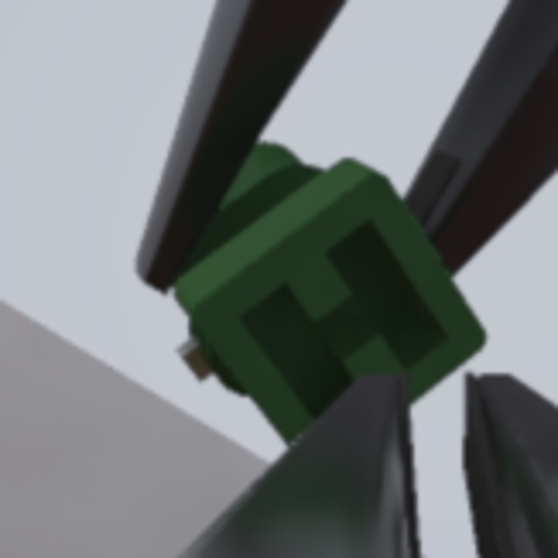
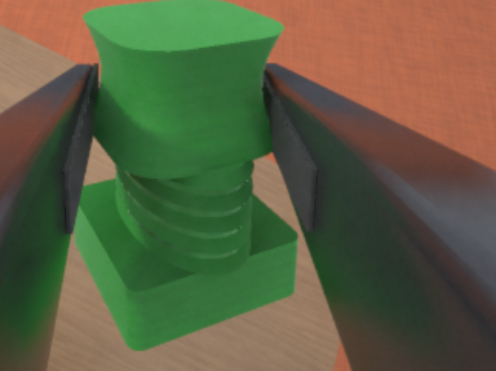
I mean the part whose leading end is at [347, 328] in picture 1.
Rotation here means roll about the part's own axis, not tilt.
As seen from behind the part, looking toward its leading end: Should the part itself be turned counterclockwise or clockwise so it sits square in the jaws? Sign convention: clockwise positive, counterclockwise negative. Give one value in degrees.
24

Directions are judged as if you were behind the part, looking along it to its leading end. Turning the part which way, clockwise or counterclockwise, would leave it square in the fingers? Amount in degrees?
clockwise, 24 deg
